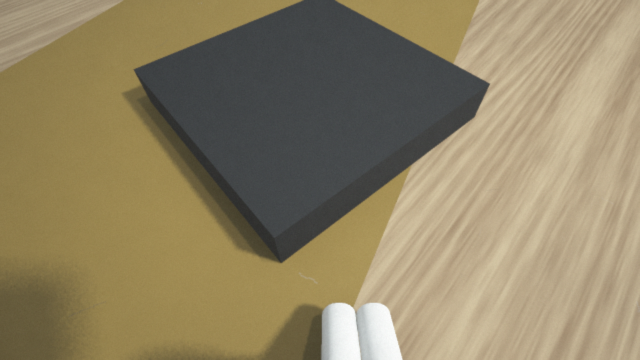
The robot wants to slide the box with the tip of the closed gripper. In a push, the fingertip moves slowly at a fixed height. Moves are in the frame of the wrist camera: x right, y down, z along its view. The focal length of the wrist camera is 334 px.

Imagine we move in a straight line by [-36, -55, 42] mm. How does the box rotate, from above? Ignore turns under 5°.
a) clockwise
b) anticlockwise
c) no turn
a

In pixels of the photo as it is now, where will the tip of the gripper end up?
[268, 160]

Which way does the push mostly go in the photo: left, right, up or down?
up

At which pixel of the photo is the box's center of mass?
[306, 93]

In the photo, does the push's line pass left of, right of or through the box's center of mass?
Left of it
